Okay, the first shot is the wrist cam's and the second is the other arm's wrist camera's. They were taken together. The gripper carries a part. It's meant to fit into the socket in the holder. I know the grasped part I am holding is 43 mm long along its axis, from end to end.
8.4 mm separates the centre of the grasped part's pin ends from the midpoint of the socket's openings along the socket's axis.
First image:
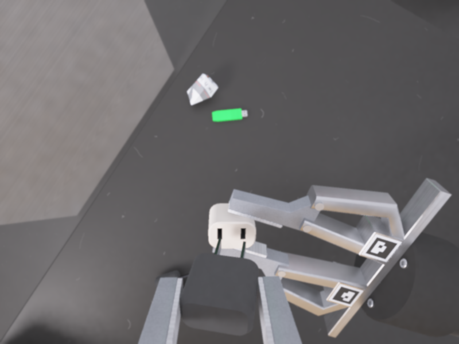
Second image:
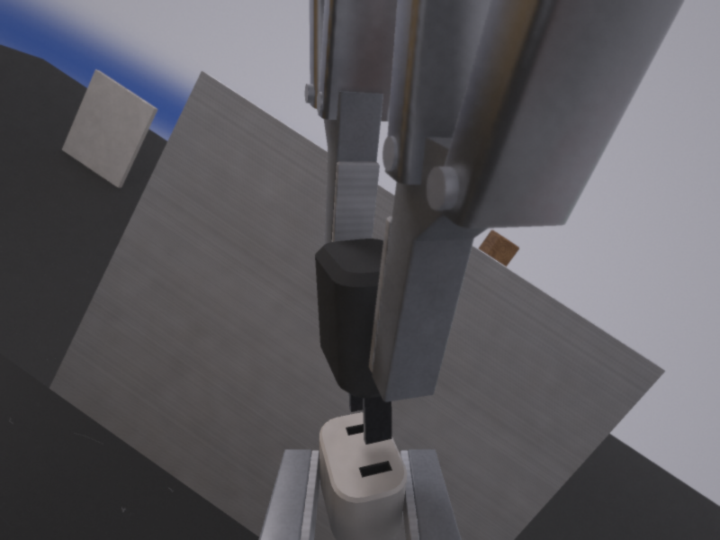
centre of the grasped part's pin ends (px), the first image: (232, 244)
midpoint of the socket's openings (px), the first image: (231, 233)
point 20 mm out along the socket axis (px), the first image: (232, 260)
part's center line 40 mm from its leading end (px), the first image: (216, 312)
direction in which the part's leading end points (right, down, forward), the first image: [0.17, -0.45, 0.88]
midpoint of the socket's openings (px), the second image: (367, 447)
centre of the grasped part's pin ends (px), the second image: (369, 424)
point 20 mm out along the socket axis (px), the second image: (371, 388)
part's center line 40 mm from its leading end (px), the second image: (365, 267)
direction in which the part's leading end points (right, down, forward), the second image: [0.03, 0.95, 0.30]
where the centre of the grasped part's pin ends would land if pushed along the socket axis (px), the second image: (368, 448)
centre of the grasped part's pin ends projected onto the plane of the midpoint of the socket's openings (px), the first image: (231, 233)
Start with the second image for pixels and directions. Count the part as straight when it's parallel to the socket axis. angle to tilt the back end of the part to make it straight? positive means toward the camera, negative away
+10°
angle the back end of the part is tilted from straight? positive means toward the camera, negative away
-10°
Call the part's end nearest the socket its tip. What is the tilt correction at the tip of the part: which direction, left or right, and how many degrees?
Left, 4°
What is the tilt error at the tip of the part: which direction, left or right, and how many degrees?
Right, 4°
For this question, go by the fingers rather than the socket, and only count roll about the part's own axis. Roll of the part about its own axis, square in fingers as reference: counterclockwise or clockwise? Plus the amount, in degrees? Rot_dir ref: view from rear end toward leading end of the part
0°
